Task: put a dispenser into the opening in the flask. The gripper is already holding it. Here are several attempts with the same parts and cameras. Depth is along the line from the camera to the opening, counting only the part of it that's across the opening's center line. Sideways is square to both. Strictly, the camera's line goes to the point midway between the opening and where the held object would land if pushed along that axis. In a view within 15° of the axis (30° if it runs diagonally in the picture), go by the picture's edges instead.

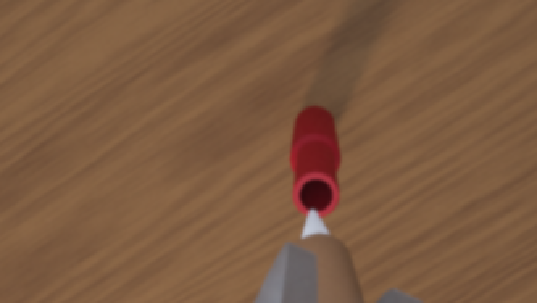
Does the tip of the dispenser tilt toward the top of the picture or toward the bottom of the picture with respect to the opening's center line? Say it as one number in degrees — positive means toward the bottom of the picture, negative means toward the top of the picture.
3
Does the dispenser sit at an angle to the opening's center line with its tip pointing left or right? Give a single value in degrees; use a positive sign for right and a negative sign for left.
-1

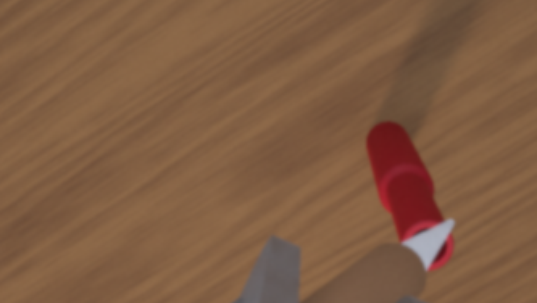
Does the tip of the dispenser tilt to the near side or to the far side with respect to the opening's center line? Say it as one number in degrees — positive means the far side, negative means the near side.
12
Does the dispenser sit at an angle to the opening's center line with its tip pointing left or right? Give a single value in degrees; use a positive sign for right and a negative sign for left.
14

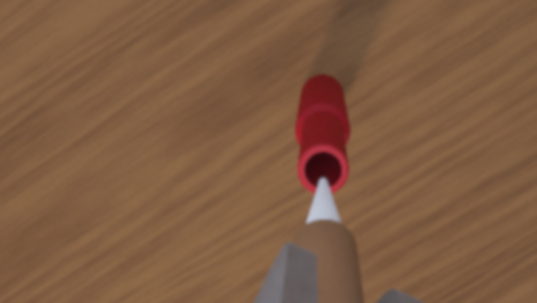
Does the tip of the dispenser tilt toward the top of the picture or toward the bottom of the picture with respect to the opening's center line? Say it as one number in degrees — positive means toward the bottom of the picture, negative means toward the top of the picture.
0
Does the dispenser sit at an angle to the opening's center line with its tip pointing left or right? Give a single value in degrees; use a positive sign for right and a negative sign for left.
0

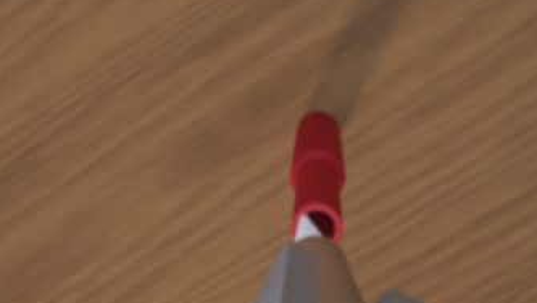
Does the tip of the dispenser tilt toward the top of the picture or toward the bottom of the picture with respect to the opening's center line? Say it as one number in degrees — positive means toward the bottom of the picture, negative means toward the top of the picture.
6
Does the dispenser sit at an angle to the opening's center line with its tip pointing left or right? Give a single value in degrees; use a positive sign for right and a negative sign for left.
-3

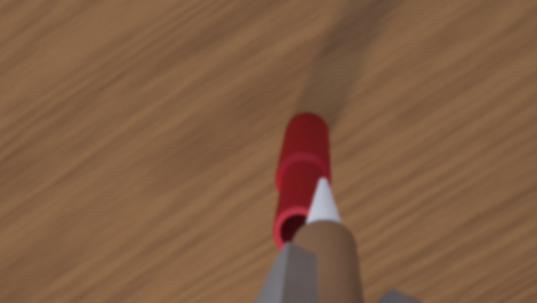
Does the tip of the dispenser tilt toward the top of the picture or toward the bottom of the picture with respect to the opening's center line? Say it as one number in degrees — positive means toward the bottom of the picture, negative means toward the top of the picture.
0
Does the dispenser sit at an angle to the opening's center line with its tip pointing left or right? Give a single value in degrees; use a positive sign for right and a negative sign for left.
0

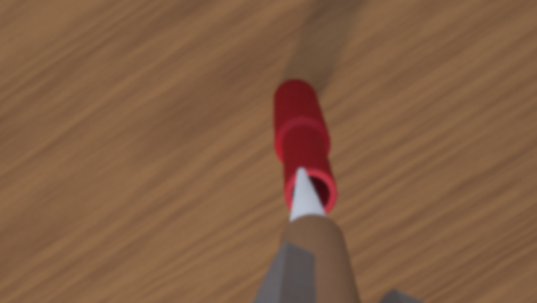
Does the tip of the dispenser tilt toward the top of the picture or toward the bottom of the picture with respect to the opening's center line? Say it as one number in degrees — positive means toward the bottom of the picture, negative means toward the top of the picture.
0
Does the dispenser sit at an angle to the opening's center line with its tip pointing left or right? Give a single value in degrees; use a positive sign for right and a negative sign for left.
0

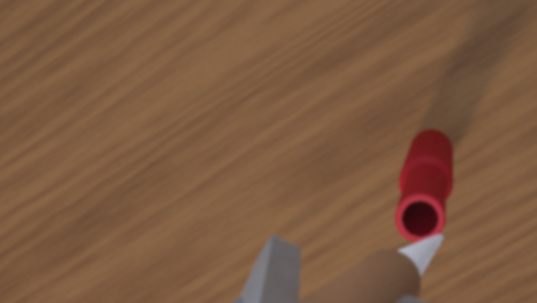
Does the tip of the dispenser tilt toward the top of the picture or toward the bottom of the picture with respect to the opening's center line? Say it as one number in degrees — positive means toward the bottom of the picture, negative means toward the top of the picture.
4
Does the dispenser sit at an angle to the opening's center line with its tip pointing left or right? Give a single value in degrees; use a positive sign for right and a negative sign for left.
8

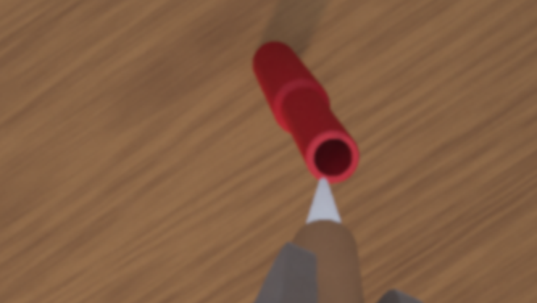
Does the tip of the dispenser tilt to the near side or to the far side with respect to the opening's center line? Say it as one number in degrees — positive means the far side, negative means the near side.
7
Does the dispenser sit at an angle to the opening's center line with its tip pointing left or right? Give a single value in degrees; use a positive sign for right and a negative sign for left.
5
